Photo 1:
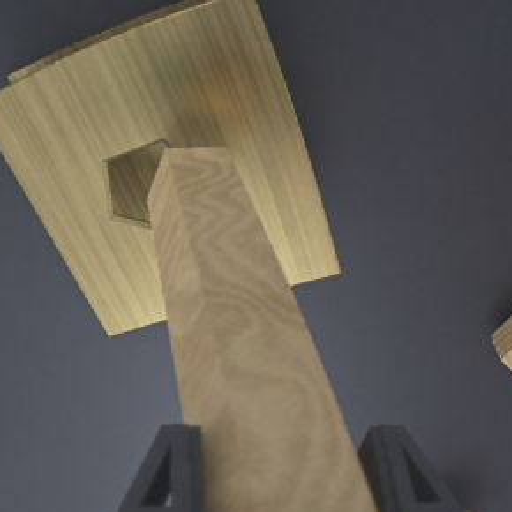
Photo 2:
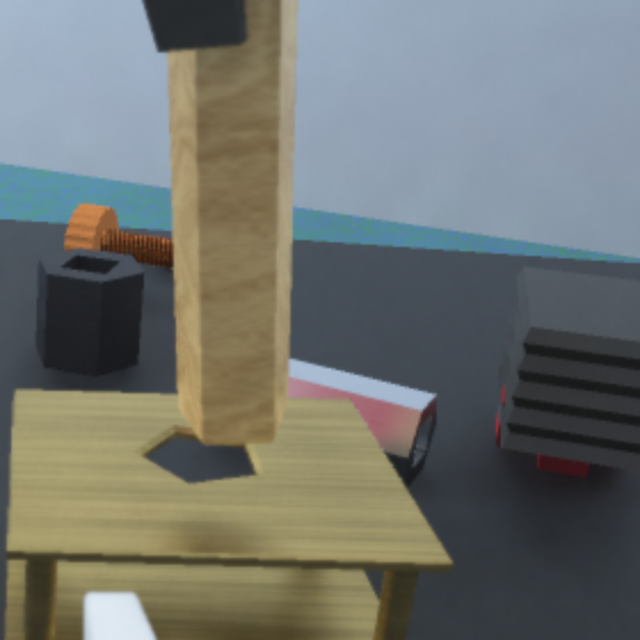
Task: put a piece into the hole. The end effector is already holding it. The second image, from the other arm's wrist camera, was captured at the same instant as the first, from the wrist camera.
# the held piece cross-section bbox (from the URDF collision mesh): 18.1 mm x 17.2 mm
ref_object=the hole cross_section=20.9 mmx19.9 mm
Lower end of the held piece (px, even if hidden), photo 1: (193, 181)
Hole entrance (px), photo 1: (150, 188)
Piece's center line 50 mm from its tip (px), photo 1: (247, 358)
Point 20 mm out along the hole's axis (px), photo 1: (141, 230)
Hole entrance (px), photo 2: (201, 453)
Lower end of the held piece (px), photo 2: (234, 421)
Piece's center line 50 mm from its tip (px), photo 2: (233, 131)
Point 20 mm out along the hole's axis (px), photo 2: (212, 349)
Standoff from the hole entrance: 11.6 mm
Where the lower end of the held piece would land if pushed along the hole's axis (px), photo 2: (227, 484)
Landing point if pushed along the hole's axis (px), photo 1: (195, 160)

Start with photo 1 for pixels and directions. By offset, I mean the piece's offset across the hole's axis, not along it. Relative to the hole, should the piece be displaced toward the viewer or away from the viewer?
Away from the viewer

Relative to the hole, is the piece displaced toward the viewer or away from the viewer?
Toward the viewer

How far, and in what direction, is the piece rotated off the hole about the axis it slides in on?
22 degrees clockwise

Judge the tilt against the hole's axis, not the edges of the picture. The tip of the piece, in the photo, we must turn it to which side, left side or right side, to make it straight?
right

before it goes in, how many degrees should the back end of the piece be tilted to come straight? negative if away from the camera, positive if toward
+2°

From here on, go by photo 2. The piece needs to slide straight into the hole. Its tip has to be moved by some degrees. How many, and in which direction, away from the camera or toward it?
9 degrees, toward the camera.

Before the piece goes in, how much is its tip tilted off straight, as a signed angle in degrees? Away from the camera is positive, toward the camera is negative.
+9°
